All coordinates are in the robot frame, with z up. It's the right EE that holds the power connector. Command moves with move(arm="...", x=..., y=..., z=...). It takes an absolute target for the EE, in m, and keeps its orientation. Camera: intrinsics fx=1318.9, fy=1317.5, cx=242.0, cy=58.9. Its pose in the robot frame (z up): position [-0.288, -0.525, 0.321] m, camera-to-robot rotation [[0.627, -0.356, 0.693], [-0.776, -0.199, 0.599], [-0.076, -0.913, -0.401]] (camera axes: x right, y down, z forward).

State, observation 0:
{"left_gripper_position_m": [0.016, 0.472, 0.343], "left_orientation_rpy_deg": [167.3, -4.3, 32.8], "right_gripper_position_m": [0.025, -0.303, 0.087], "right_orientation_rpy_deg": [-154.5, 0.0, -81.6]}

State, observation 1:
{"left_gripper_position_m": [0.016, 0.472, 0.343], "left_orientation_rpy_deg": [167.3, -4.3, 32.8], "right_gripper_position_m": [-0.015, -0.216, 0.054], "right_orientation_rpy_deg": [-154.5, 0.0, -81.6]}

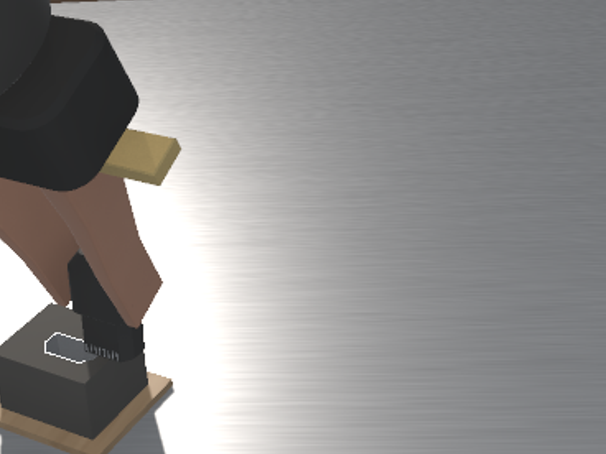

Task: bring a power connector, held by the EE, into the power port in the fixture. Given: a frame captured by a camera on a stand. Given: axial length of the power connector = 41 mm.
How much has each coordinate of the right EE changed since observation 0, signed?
[-0.040, 0.087, -0.033]

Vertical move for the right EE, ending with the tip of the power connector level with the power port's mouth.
move(arm="right", x=-0.015, y=-0.216, z=0.052)
